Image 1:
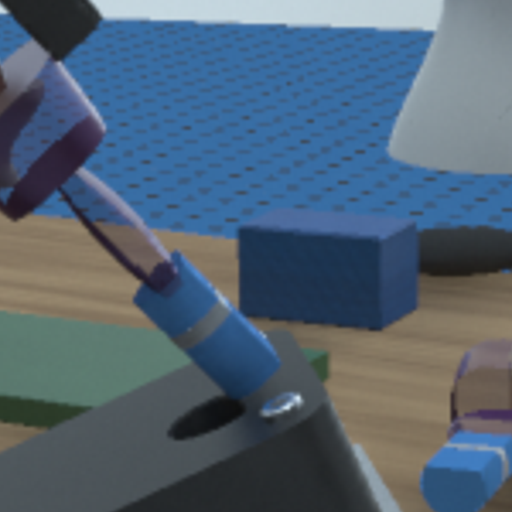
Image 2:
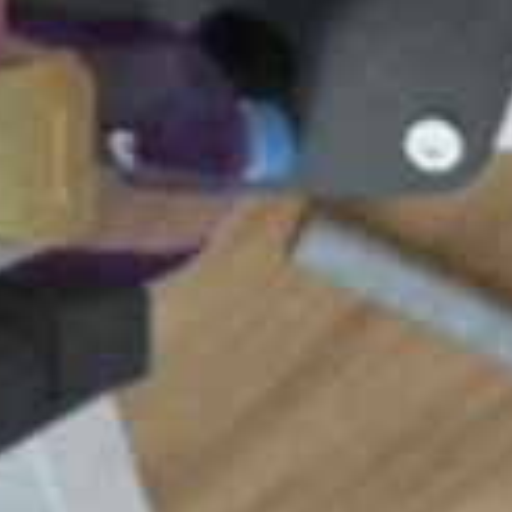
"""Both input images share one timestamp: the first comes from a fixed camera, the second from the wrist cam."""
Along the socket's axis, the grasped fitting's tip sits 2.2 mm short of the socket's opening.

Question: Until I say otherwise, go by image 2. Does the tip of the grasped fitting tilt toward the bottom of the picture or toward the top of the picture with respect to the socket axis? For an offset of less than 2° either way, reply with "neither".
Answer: Down
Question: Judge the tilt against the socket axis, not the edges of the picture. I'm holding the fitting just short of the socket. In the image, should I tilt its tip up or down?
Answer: Up
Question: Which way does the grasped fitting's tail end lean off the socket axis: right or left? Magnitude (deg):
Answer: Left, 3.4°
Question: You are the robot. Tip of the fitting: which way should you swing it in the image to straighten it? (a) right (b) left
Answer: b
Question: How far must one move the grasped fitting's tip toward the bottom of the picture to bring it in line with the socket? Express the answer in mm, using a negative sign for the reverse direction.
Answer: -7.1
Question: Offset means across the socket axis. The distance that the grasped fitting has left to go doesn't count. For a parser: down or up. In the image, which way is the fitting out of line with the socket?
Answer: down
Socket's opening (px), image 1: x=213, y=414
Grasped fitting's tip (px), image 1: x=260, y=370
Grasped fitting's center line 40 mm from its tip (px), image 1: x=21, y=132
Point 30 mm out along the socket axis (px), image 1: x=106, y=187
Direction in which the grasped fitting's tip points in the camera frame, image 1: [0.68, 0.68, 0.26]
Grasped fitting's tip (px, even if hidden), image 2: x=243, y=146
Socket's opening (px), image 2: x=239, y=66
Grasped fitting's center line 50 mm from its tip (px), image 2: x=16, y=150
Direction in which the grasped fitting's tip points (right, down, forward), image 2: [0.44, 0.00, 0.90]
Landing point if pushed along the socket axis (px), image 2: x=249, y=138
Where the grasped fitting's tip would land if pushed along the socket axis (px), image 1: x=268, y=387
